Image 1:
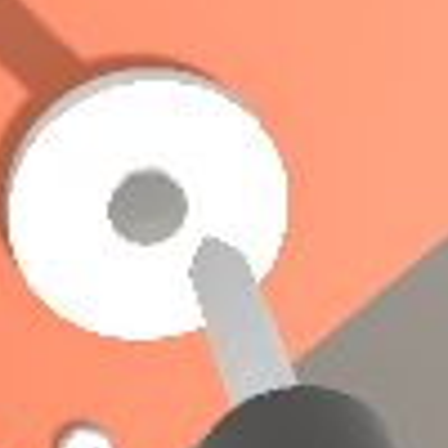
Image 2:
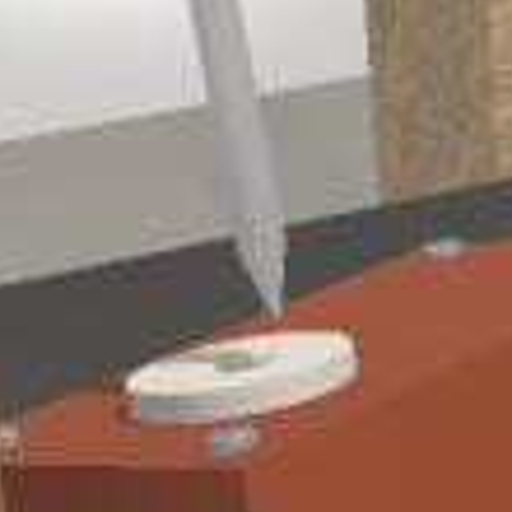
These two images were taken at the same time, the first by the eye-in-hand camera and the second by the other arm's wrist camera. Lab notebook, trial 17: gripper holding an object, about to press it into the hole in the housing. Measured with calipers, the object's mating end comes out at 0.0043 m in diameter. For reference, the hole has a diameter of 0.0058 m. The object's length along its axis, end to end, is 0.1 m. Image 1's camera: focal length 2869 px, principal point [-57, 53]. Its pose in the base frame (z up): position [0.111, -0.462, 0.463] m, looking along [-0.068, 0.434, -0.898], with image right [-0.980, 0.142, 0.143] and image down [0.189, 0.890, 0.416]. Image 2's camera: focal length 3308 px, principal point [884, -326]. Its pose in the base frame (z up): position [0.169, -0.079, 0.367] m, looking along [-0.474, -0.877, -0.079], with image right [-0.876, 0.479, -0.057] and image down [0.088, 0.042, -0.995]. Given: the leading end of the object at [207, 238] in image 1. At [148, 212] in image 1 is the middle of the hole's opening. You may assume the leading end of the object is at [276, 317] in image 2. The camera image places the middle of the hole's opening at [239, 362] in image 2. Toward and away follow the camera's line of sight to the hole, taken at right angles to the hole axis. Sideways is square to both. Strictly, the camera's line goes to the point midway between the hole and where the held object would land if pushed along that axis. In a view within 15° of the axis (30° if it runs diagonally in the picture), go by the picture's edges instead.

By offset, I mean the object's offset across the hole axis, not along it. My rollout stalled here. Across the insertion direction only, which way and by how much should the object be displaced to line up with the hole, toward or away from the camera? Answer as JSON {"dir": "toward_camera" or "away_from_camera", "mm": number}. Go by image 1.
{"dir": "toward_camera", "mm": 1.9}
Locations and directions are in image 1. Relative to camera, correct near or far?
Near
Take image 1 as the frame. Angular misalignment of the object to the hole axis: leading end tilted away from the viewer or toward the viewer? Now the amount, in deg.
4° away
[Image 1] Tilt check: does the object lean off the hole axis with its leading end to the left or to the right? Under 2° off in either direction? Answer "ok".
ok
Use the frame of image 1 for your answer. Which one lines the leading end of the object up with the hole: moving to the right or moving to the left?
Left
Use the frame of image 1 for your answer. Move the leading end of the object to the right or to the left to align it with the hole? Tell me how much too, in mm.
3.2 mm left
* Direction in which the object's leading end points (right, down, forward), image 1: [-0.04, -0.30, 0.95]
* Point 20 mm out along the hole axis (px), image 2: [206, 139]
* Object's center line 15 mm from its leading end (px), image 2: [243, 151]
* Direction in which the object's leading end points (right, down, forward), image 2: [0.20, 0.98, -0.01]
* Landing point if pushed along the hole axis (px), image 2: [281, 354]
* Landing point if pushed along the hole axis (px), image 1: [199, 218]
